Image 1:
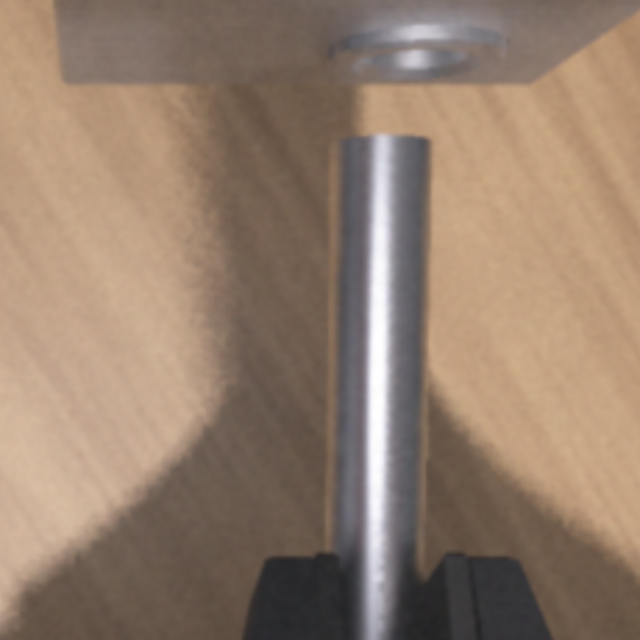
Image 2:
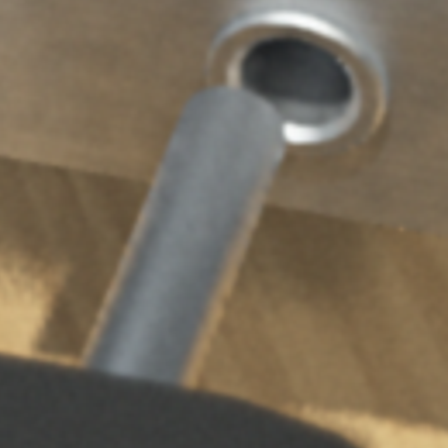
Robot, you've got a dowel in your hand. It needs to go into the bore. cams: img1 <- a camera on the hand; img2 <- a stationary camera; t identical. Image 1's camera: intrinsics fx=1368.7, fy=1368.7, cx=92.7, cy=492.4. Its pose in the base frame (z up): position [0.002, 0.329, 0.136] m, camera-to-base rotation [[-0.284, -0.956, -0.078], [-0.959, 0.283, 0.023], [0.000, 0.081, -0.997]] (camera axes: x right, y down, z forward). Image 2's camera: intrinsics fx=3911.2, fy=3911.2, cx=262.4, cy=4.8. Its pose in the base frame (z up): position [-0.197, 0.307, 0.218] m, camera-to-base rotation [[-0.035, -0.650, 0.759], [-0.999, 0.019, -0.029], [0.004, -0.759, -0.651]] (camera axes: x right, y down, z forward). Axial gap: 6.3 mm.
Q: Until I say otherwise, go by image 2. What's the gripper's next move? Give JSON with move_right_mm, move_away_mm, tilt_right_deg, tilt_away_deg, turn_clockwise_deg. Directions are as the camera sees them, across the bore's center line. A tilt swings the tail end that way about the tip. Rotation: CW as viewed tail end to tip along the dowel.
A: {"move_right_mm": 3.0, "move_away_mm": 0.2, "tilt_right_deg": 0, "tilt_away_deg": 0, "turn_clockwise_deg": 0}
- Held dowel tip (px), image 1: [381, 143]
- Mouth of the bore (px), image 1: [416, 65]
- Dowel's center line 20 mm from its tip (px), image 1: [376, 396]
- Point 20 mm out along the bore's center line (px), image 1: [411, 318]
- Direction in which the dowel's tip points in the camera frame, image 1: [0.00, -1.00, -0.08]
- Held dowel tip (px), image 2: [234, 128]
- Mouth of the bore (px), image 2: [293, 89]
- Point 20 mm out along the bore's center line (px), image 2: [224, 272]
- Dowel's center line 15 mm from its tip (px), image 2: [179, 267]
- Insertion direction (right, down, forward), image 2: [0.25, -0.63, 0.74]
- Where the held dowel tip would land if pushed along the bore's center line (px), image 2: [255, 72]
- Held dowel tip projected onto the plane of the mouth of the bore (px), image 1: [382, 62]
